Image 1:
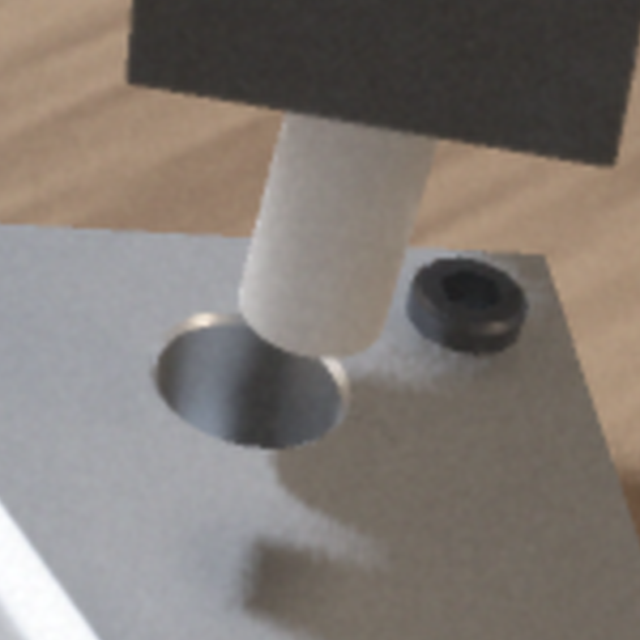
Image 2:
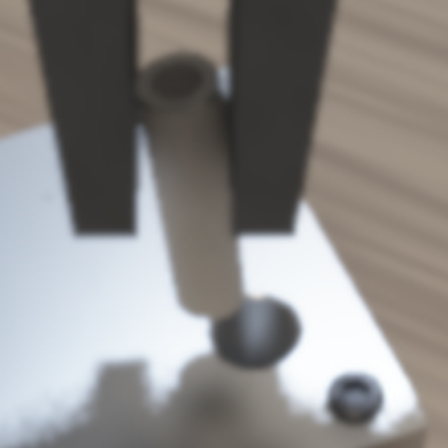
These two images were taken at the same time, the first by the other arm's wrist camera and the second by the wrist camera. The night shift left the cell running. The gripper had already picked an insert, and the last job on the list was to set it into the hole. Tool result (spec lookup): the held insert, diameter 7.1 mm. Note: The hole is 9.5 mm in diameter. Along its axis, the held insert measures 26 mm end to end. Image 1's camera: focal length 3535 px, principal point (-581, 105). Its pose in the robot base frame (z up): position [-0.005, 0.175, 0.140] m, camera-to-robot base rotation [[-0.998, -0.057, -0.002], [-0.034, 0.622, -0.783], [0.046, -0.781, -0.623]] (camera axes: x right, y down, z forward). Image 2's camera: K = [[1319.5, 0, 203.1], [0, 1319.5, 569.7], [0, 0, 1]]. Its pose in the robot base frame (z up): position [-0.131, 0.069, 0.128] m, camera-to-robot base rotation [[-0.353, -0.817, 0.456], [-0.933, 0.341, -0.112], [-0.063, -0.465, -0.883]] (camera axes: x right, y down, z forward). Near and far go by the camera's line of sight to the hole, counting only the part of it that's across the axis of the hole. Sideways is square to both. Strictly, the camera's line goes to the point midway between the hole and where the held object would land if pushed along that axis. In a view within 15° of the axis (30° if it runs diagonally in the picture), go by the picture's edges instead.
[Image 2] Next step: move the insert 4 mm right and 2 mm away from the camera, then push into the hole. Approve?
Not yet. Tilt the insert's top 2.4° right, pivoting on its bottom. Then make that move, and slide it straight in.
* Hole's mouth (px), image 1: (249, 379)
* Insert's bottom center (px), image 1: (311, 308)
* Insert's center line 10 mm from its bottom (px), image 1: (353, 156)
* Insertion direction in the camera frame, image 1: [-0.05, 0.78, 0.62]
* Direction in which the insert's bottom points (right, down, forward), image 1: [-0.03, 0.76, 0.65]
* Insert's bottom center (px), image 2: (210, 291)
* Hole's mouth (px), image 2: (255, 330)
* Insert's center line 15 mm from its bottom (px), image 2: (193, 181)
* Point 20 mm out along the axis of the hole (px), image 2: (249, 193)
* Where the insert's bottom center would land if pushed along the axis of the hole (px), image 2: (215, 349)
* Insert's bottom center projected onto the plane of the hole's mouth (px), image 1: (274, 442)
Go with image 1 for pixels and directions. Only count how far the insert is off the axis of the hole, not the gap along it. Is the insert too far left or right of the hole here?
right
